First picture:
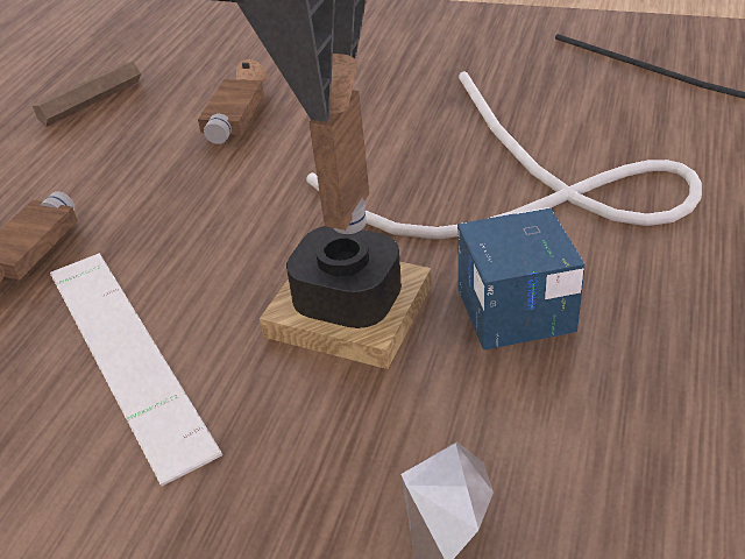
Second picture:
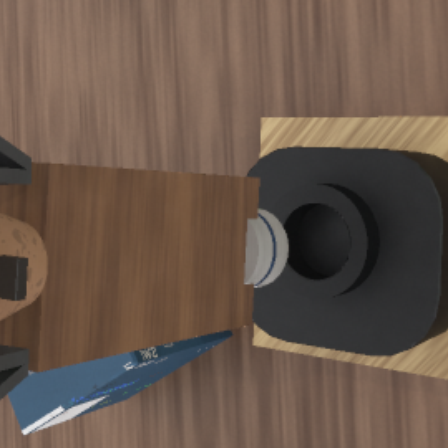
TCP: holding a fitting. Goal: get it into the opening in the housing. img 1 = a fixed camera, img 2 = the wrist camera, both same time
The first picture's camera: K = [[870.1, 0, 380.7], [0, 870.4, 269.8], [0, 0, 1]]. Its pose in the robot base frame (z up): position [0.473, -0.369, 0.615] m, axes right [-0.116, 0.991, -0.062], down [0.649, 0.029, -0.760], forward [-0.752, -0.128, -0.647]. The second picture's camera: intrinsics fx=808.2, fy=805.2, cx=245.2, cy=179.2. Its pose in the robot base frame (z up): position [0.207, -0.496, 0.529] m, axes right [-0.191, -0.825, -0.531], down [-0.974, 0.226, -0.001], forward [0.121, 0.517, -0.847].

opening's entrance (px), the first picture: (341, 248)
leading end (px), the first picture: (349, 223)
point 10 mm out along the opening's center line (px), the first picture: (339, 228)
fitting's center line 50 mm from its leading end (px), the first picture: (335, 111)
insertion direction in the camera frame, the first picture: [0.06, 0.76, 0.65]
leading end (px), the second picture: (255, 247)
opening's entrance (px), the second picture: (313, 241)
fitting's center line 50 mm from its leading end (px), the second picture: (29, 263)
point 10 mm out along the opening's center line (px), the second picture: (286, 245)
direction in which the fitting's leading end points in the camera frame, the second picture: [0.53, 0.03, 0.85]
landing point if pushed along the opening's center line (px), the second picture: (293, 242)
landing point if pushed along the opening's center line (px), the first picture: (352, 250)
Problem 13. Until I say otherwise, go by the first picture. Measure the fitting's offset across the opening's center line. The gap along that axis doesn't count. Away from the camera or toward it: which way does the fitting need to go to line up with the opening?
away
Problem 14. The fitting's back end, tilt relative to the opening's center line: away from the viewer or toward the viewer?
toward
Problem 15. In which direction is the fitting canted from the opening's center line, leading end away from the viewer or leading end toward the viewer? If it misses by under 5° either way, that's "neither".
neither
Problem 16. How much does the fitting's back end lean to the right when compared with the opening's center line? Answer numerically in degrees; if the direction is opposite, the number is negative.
-0.8
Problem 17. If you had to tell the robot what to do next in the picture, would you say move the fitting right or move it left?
I'd say move it left.
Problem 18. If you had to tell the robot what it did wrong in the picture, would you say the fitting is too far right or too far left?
I'd say it's too far right.
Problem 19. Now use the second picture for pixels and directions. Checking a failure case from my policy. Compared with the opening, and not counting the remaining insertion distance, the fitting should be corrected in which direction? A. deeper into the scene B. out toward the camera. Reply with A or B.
B
